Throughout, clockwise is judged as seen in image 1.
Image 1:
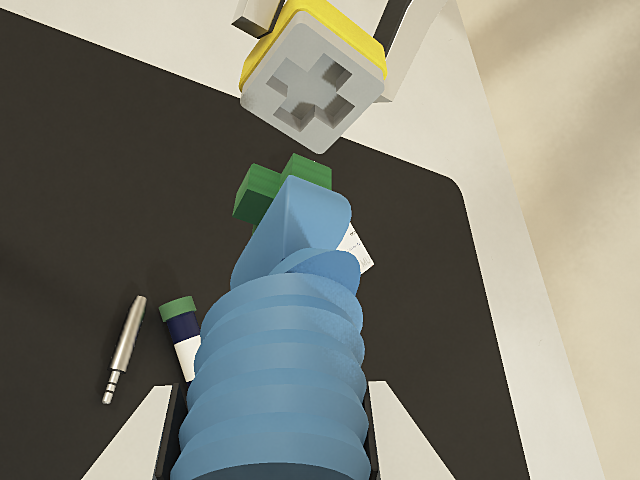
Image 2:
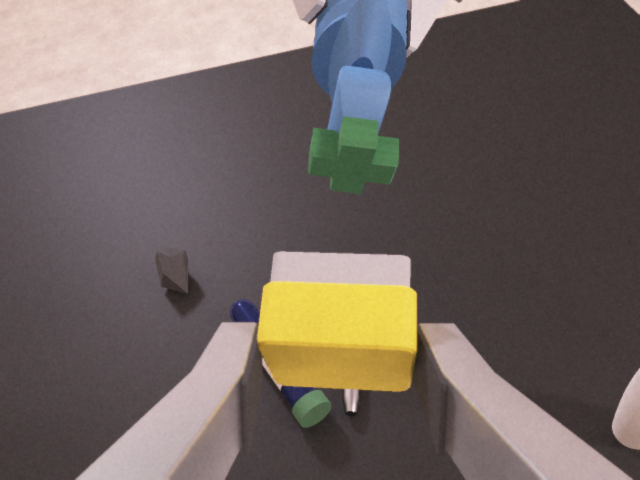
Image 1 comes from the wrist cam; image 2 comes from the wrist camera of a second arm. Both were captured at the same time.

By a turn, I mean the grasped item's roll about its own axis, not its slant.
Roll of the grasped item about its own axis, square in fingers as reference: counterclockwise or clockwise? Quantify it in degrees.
25.6° clockwise
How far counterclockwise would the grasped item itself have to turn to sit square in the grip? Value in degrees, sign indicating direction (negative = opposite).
25.6
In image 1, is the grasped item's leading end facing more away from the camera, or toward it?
Away
